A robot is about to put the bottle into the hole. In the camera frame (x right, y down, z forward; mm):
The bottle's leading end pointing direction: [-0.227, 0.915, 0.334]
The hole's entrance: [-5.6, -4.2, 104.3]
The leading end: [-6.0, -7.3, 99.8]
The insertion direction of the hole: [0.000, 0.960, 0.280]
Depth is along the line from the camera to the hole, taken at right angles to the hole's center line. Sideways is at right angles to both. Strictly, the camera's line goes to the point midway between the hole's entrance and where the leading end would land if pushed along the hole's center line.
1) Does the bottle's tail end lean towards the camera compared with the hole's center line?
yes
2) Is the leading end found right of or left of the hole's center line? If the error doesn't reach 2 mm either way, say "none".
none
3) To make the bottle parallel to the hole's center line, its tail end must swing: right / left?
left
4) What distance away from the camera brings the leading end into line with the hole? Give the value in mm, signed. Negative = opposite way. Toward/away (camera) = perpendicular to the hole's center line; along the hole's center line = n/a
3.4
